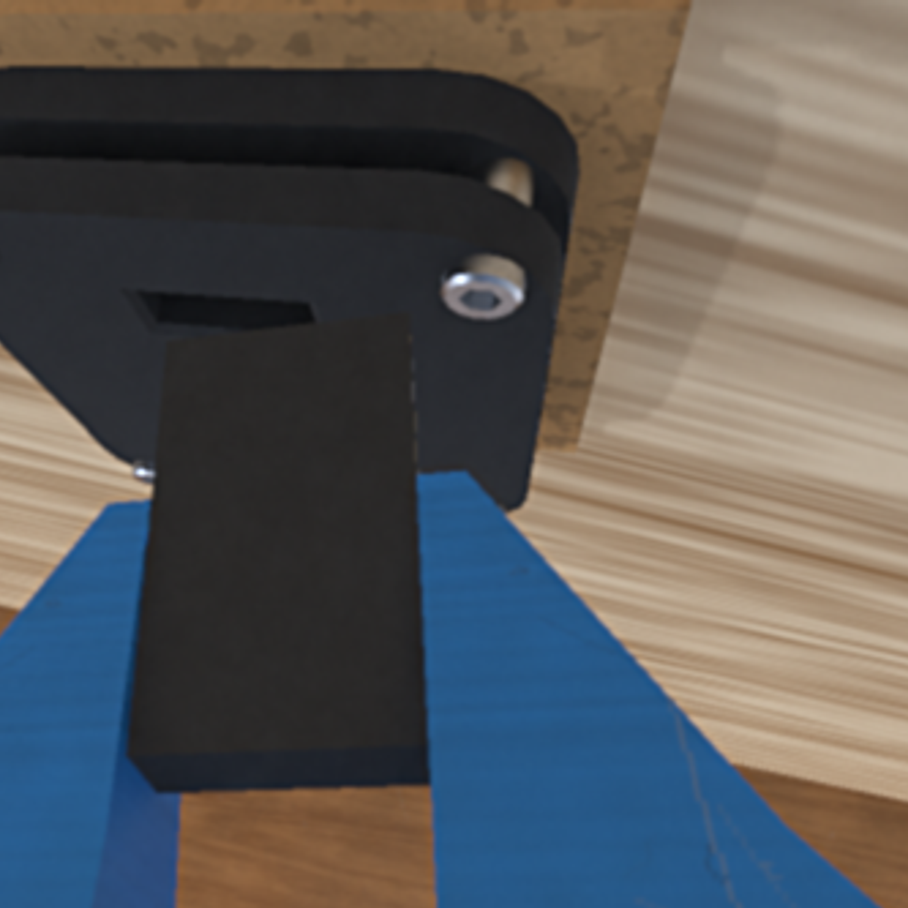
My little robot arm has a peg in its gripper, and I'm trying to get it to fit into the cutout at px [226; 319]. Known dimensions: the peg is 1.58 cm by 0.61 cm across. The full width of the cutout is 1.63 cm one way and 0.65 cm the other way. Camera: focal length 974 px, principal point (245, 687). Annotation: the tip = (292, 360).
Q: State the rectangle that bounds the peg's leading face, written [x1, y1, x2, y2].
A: [166, 311, 413, 404]
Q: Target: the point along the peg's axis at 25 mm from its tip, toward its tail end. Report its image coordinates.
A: (284, 698)
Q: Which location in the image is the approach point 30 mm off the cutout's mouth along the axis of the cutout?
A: (159, 638)
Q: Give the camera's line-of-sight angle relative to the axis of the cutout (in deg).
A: 65 degrees
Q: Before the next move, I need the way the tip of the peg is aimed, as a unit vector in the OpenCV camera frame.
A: [0.04, -0.90, 0.43]
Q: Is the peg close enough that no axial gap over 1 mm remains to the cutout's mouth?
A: No
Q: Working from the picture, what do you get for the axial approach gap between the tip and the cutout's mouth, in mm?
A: 13 mm
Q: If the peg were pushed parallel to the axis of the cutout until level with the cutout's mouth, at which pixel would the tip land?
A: (328, 185)
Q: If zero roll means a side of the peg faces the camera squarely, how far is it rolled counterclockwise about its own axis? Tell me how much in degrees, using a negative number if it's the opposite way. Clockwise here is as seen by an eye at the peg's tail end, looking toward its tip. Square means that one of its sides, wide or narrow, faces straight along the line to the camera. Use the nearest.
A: 10
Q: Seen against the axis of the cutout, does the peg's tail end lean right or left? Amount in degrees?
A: Right, 7 degrees
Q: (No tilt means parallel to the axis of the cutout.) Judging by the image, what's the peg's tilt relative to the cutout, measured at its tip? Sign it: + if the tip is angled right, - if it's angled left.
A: -7°
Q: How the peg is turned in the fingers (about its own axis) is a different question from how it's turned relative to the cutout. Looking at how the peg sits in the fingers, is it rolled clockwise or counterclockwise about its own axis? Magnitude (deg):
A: 0 degrees
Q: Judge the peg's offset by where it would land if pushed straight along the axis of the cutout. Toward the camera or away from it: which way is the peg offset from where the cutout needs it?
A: Toward
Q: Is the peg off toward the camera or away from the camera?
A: toward the camera
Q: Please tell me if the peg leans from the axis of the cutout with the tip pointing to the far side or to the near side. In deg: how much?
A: Far side, 21 degrees
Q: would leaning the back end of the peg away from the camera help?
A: yes
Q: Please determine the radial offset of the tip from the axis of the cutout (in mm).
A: 24 mm
